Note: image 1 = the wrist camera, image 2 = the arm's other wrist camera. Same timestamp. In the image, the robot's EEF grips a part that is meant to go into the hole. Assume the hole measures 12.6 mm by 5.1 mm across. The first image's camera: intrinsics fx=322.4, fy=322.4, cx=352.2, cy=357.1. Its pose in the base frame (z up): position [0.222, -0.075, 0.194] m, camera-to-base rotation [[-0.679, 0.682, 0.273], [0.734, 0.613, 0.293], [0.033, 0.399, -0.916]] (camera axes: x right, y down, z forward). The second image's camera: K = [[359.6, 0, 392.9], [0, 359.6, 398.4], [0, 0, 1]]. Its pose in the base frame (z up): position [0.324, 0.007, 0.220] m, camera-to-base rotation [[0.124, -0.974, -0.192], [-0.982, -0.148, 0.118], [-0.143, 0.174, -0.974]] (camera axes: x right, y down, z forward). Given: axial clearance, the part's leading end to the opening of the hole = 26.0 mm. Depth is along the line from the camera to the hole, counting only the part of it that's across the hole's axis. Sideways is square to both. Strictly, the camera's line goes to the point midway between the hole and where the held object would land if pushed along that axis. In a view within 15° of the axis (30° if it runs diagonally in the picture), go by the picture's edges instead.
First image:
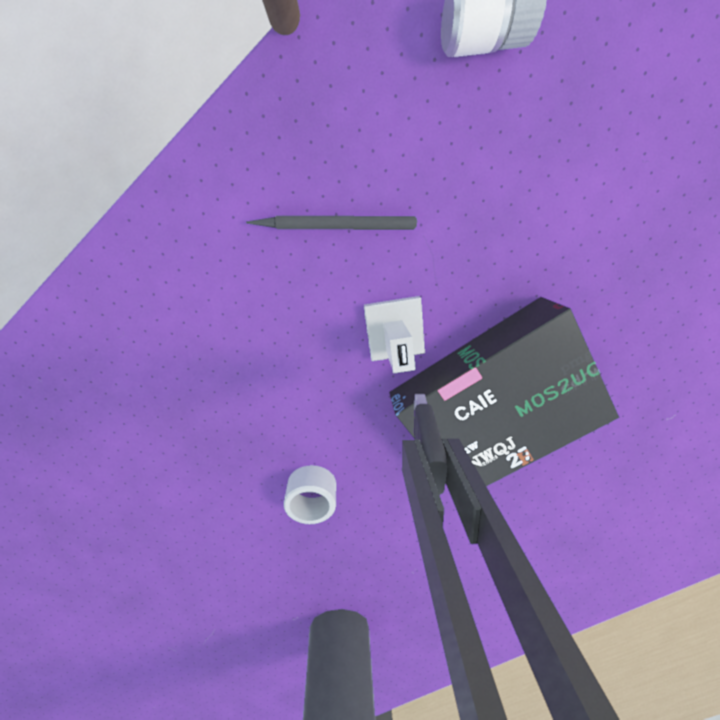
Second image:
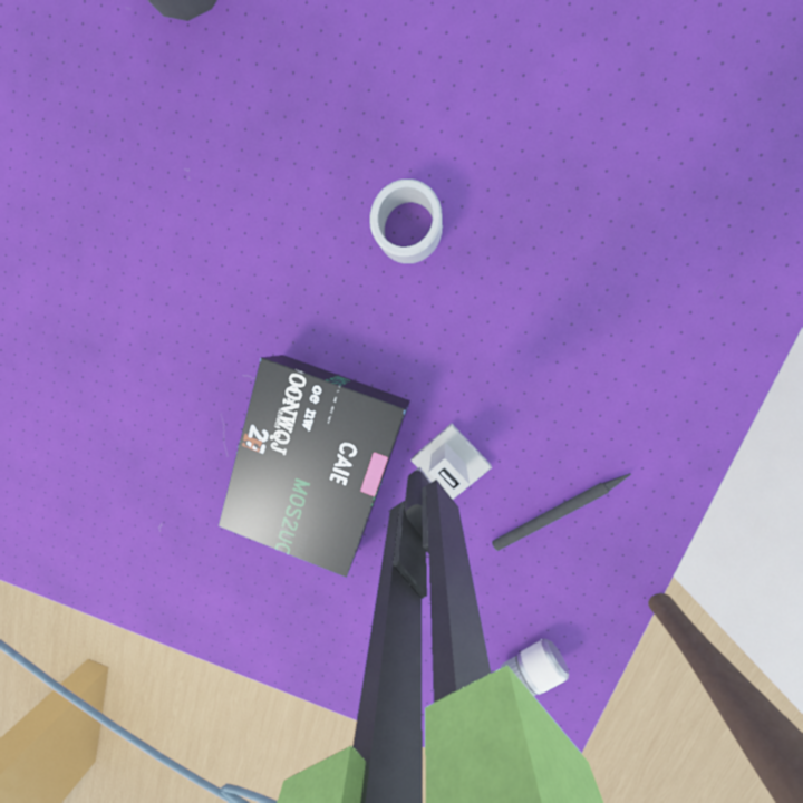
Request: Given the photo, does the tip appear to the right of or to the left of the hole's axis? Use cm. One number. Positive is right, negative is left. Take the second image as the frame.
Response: -1.24
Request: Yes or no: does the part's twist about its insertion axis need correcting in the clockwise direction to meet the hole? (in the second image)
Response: No
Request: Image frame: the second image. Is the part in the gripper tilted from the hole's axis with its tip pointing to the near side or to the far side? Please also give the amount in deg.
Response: 4.1 degrees to the far side
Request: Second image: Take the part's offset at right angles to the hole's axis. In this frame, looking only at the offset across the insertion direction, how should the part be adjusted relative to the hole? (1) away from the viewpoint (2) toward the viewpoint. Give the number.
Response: 1
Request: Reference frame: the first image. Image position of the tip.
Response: x=419, y=404
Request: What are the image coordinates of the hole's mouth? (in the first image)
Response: x=402, y=355
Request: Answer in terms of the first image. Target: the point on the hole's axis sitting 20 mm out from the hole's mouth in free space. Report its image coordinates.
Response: x=410, y=371
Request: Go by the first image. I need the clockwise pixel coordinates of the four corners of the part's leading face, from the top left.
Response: x=415, y=394, x=424, y=394, x=423, y=415, x=413, y=415
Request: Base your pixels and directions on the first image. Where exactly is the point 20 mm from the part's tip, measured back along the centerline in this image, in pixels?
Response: x=425, y=430
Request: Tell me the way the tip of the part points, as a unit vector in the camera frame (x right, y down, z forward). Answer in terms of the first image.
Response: [0.06, -0.42, 0.91]
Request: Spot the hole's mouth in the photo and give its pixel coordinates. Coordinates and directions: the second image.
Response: x=449, y=478
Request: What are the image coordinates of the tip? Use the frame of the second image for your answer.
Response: x=423, y=479
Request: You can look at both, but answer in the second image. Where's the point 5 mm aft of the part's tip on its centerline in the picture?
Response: x=423, y=483
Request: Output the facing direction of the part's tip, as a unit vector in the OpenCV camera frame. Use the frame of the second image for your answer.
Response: [0.08, -0.11, 0.99]
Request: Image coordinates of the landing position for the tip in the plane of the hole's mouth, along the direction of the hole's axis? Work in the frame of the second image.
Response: x=426, y=460
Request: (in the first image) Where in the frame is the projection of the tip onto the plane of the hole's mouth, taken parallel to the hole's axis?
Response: x=408, y=379
